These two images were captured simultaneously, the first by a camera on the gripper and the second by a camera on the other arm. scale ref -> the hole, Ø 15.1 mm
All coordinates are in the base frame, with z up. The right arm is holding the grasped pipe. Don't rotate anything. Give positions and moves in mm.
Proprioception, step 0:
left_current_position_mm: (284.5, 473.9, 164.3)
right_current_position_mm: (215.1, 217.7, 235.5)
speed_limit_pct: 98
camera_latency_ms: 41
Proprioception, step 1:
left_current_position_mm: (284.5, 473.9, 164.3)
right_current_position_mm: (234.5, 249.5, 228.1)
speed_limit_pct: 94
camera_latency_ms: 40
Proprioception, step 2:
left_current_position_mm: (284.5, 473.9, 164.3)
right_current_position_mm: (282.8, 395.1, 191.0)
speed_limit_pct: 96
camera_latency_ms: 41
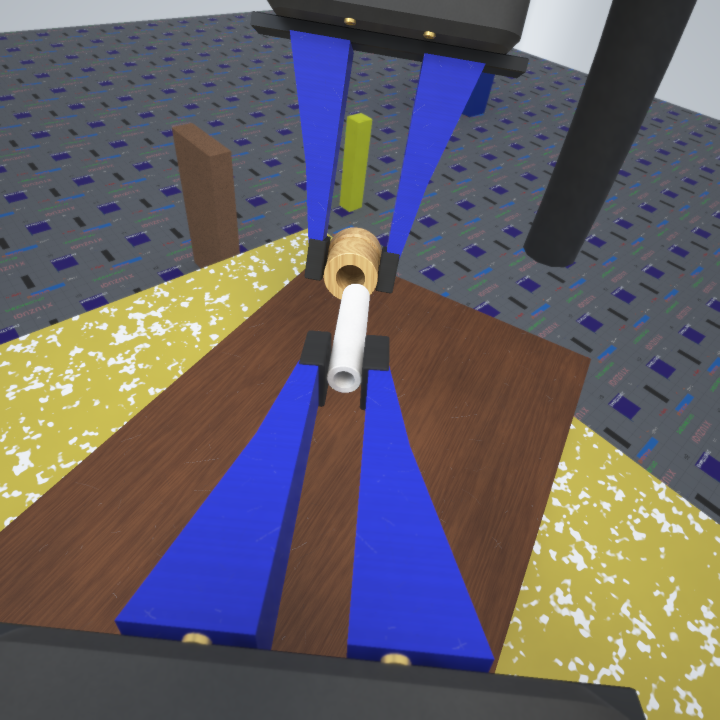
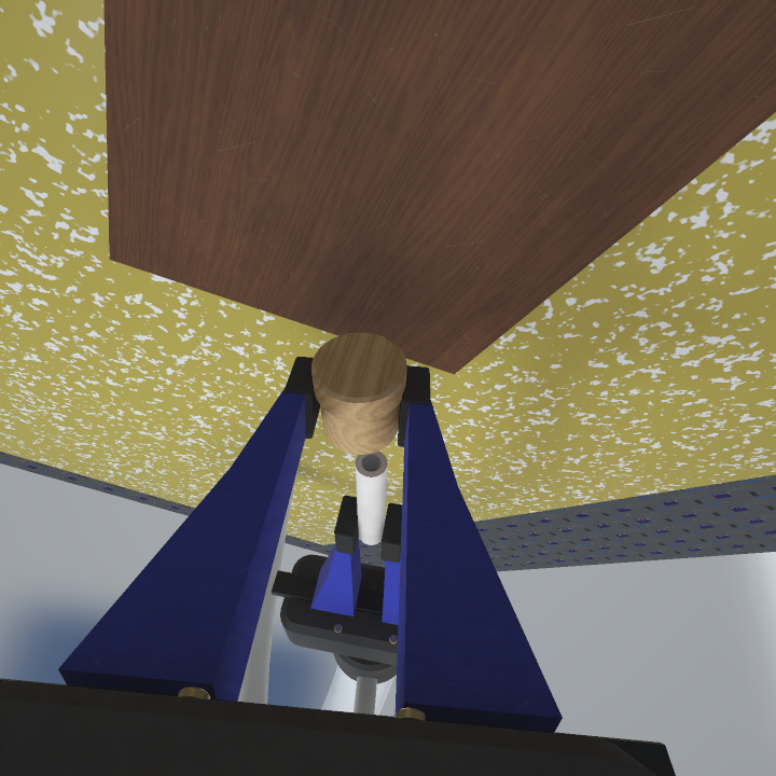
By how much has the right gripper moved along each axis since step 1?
(48.3, 145.6, -37.1)
